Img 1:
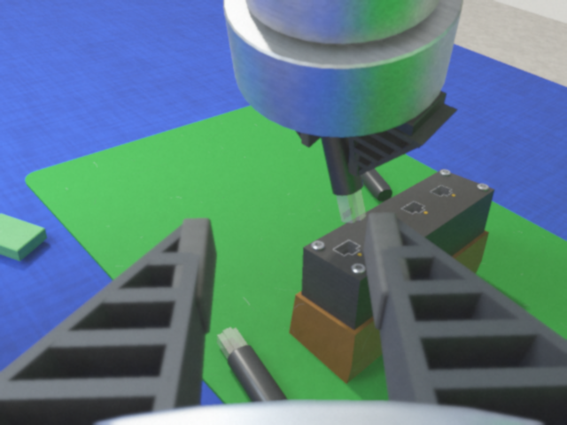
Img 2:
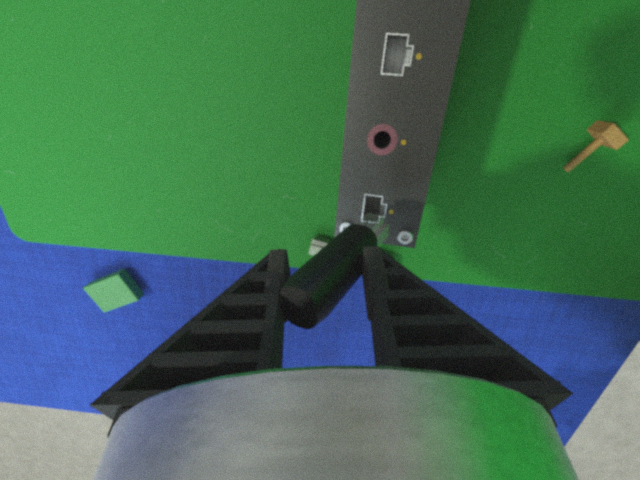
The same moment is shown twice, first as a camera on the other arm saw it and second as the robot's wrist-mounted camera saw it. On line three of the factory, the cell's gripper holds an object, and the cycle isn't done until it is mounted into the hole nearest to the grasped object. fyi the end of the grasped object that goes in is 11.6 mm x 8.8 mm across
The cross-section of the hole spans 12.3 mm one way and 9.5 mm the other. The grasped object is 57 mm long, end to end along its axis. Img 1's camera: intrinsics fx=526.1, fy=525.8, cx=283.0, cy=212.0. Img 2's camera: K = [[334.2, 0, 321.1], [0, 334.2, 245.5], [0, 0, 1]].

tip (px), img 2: (375, 227)
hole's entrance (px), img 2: (371, 209)
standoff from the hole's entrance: 20 mm
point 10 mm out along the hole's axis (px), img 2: (370, 217)
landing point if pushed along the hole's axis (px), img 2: (378, 210)
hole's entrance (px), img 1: (346, 247)
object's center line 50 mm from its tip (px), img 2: (310, 294)

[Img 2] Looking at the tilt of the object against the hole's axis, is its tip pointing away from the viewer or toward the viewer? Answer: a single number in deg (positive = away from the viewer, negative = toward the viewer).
-4

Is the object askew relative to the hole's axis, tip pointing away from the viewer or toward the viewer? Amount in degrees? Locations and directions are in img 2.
toward, 4°

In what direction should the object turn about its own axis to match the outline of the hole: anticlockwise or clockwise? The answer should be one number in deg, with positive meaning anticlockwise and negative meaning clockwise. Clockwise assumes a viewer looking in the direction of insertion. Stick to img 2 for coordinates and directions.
-6

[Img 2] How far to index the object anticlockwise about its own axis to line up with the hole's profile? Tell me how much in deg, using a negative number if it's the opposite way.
-6
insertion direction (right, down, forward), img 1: [-0.01, 0.85, 0.52]
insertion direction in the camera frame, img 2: [0.20, -0.45, 0.87]
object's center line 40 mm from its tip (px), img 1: (338, 141)
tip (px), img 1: (353, 218)

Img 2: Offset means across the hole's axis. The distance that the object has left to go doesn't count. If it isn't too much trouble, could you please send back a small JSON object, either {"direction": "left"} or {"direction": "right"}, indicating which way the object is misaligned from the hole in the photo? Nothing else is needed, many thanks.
{"direction": "right"}
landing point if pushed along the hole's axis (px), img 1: (350, 250)
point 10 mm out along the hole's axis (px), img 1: (348, 231)
